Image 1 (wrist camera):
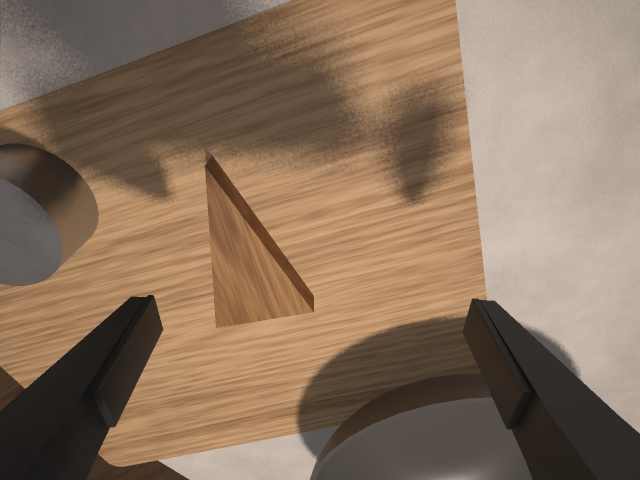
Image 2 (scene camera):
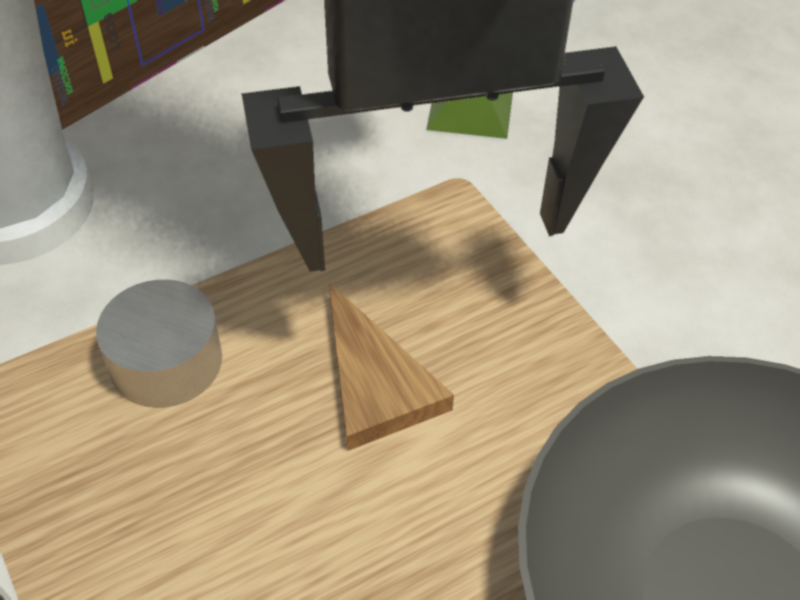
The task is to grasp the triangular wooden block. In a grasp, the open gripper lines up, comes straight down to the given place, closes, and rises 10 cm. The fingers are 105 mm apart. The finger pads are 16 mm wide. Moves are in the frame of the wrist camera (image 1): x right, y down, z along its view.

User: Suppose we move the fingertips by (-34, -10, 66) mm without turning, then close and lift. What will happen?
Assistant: It's held firmly, and lifts cleanly.

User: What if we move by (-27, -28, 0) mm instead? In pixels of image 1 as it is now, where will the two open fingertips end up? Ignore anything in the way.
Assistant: (78, 228) and (386, 232)

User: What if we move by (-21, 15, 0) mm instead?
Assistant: (96, 355) and (404, 357)
